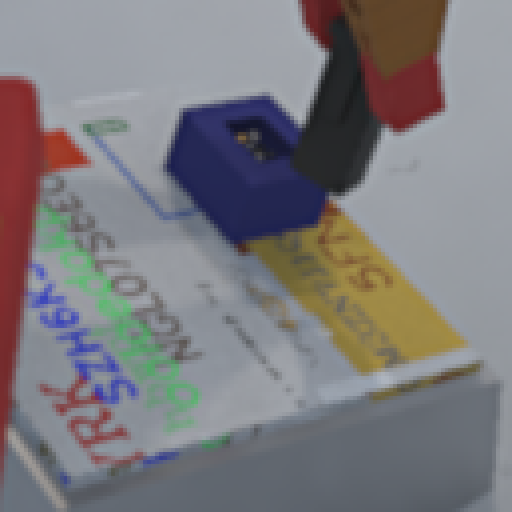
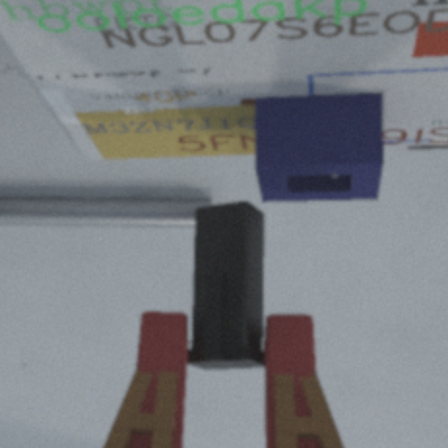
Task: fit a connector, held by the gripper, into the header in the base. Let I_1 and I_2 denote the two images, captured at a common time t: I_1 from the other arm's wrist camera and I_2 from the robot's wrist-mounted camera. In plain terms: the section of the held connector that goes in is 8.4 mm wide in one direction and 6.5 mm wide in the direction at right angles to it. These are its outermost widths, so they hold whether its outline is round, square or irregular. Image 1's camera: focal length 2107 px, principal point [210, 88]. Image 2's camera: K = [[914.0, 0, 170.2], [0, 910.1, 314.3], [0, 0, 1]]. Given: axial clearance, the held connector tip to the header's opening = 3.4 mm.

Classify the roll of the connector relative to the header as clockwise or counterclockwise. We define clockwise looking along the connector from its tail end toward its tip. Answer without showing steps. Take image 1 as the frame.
counterclockwise
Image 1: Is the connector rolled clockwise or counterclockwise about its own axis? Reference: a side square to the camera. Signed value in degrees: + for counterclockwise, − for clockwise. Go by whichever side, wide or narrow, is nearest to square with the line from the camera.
-22.5
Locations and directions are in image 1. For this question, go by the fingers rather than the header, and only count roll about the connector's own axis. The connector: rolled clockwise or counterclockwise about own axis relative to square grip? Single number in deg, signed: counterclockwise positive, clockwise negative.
+25.1
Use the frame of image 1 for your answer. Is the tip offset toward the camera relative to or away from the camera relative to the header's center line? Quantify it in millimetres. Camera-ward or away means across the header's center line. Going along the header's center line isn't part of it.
toward, 8 mm
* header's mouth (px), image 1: [260, 138]
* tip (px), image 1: [325, 175]
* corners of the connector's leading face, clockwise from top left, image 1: [285, 166], [313, 149], [364, 183], [337, 201]
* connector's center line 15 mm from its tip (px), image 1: [360, 81]
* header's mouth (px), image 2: [318, 183]
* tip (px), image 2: [230, 209]
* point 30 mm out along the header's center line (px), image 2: [319, 394]
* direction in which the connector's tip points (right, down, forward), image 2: [0.03, -0.98, 0.20]
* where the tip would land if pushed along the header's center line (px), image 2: [230, 187]
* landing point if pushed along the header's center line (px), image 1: [317, 195]
